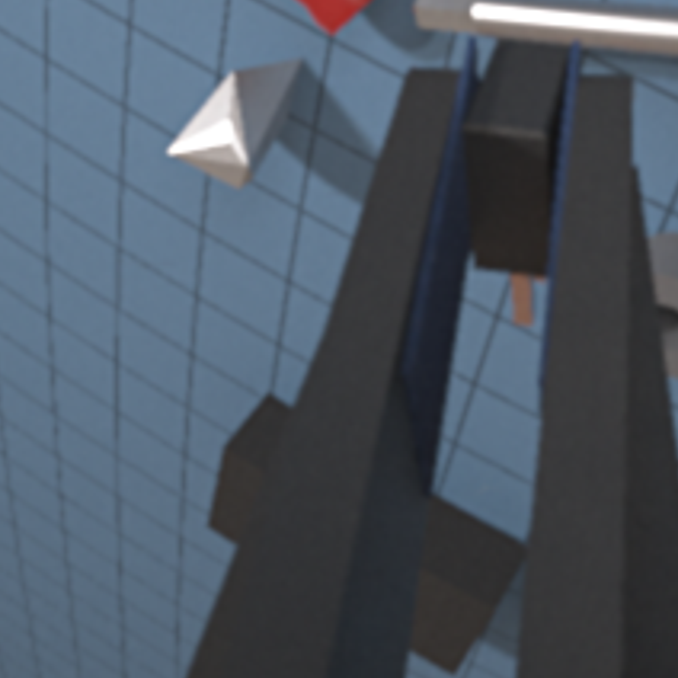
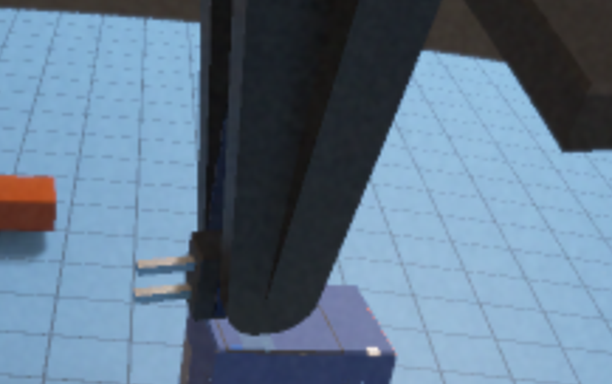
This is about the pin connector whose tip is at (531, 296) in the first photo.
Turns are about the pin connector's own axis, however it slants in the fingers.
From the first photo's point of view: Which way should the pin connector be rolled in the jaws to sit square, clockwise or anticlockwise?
anticlockwise
